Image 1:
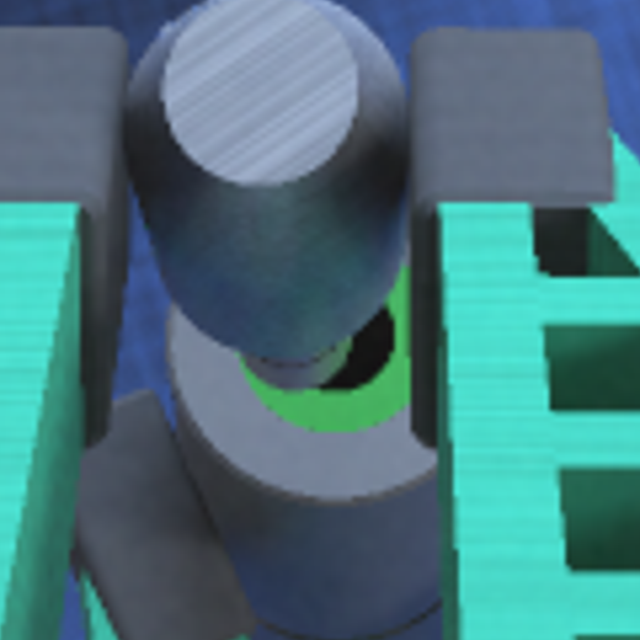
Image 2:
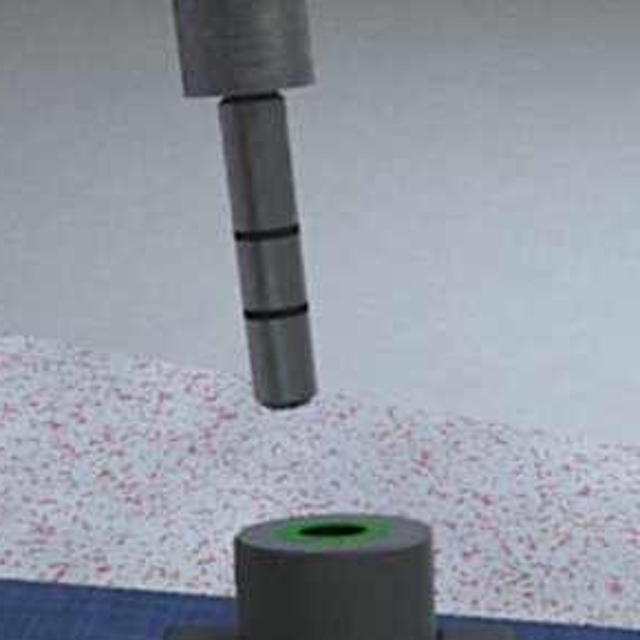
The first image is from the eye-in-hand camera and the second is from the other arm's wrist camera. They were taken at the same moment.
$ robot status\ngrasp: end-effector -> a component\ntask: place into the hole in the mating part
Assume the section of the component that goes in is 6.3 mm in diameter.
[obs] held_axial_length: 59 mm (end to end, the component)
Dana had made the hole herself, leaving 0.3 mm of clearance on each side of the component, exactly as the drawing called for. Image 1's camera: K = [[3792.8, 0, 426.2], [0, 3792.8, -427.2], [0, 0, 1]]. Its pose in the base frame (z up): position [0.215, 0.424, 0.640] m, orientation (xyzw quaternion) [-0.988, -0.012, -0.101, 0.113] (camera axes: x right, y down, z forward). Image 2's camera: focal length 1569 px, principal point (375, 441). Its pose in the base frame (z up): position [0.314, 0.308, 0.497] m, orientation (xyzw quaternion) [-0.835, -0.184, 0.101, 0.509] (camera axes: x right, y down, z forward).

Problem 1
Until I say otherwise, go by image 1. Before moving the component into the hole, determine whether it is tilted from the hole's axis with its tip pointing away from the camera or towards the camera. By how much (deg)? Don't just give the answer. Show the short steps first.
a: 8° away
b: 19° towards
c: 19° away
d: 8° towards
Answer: If it were straight, the component would be seen about 18° from end-on
It's seen about 10° from end-on
Its tail end leans 18 - 10 = 8° towards the camera, so its tip points away from the camera
Final answer: a
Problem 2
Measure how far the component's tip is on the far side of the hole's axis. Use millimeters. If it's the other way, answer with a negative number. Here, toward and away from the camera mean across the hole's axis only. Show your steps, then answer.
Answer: Image 1: tip at (294, 336), hole at (336, 335)
Image 2: tip at (287, 404), hole at (333, 531)
Let g be the gap along the axis, d the offset away from image 1's camera, and s the offset to the right in image 1
s ≈ -2.4 mm
In image 1 it looks 0.0 mm out along the axis: 0.31 g + 0.95 d + 0.02 s = 0.0
In image 2 it looks 12.5 mm out along the axis: 0.98 g + 0.18 d - 0.08 s = 12.5
Solving: g = 13.4 mm, d = -4.3 mm
Final answer: -4.3
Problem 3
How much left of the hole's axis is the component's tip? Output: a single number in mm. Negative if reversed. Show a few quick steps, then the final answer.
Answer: Tip at (294, 336), hole at (336, 335)
Gap along the axis ≈ 13.3 mm
Pushed straight in, it lands at (297, 408)
Its miss has a component of 41.0 px left
Scale that way ≈ 17.1 px/mm
Offset = 41.0 / 17.1 = 2.4 mm
Final answer: +2.4
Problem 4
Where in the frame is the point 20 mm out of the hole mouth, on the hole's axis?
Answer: (334, 217)
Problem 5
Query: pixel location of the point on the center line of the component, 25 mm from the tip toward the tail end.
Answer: (282, 249)
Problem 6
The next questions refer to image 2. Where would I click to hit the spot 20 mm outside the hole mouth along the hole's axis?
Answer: (326, 332)
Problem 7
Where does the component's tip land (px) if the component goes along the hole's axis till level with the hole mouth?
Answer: (292, 538)
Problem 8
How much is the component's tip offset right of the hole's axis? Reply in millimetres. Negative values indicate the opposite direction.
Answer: -4.1
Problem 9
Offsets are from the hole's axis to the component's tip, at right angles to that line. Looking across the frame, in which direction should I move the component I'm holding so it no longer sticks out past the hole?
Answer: To the right.
